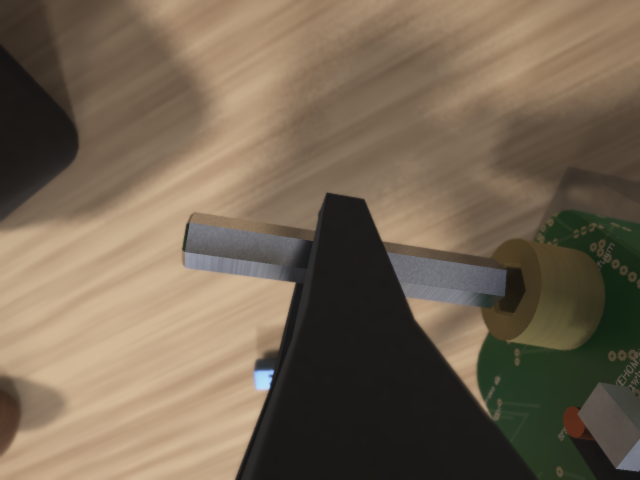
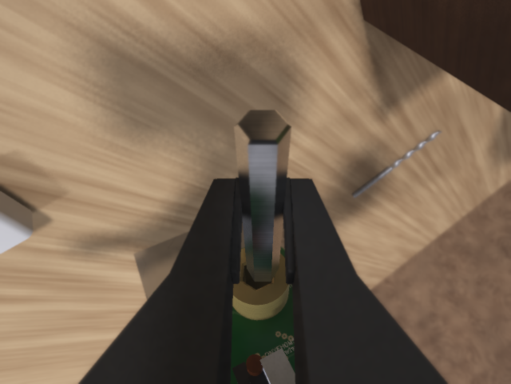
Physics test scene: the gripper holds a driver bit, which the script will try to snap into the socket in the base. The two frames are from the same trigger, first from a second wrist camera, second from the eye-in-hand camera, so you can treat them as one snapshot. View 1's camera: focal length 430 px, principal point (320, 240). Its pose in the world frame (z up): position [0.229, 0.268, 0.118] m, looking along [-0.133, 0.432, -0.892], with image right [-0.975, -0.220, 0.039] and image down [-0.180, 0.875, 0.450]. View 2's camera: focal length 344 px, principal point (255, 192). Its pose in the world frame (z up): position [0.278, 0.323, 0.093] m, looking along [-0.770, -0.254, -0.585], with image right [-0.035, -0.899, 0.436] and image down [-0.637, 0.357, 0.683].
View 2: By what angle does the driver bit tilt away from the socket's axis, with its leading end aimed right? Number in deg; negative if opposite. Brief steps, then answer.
Leading end at (262, 269)
50 mm back along its center line: (262, 154)
If it were straight, that would be at (257, 144)
The difference has a component of 4.3 px right
At about 5.43 px/mm, that's 4.3 / 5.43 = 0.8 mm
Its rear end leans asin(0.8 / 50) = 1° that way, so its leading end points left
=> -1

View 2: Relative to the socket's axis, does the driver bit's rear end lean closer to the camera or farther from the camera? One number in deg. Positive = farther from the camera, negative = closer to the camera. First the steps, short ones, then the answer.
If it were straight, the driver bit would be seen about 27° from end-on
It's seen about 24° from end-on
Its rear end leans 27 - 24 = 3° closer to the camera, so its leading end points farther from the camera
=> -3
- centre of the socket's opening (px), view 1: (507, 288)
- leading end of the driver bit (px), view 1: (494, 283)
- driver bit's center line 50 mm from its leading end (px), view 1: (230, 245)
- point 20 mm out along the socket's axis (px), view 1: (410, 271)
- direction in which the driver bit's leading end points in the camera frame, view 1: [0.97, 0.15, 0.18]
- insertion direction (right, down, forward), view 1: [0.97, 0.18, 0.13]
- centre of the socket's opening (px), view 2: (257, 273)
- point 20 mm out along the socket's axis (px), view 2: (255, 238)
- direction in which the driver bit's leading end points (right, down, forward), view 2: [0.02, 0.60, 0.80]
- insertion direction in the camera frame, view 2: [0.04, 0.64, 0.77]
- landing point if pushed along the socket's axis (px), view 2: (262, 274)
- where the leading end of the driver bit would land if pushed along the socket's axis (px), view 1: (512, 286)
